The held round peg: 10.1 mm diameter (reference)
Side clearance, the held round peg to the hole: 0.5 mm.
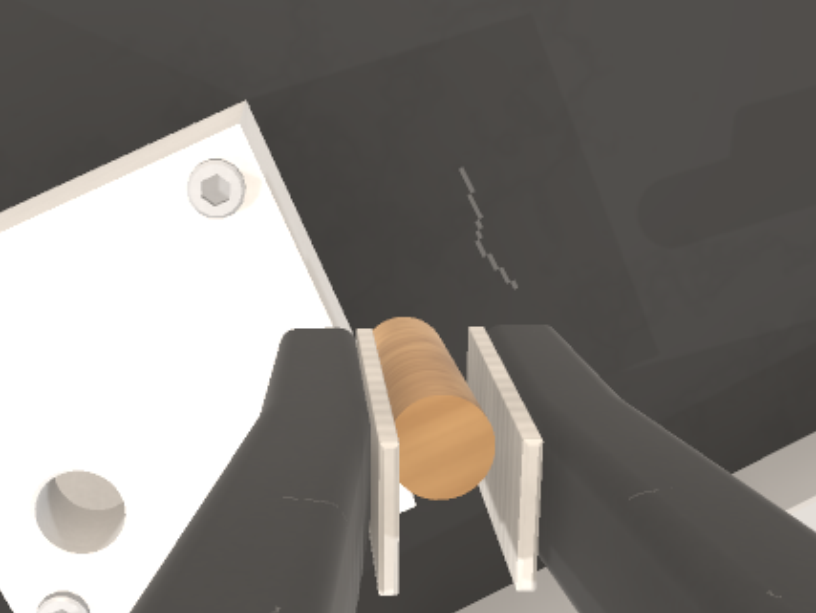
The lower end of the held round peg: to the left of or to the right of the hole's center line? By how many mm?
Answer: right, 37.6 mm
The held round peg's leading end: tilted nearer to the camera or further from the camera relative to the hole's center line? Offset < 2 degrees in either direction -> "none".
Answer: further
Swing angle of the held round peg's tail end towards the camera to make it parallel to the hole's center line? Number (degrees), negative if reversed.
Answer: -2.9
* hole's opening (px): [79, 514]
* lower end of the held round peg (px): [403, 358]
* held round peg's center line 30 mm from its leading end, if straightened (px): [430, 437]
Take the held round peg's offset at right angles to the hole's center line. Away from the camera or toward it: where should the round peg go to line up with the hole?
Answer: Away from it
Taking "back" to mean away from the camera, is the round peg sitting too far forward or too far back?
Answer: too far forward
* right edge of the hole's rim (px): [125, 518]
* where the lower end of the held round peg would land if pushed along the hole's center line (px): [401, 353]
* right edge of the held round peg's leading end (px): [444, 362]
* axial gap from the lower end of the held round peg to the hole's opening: 2.0 mm
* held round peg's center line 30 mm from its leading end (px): [430, 422]
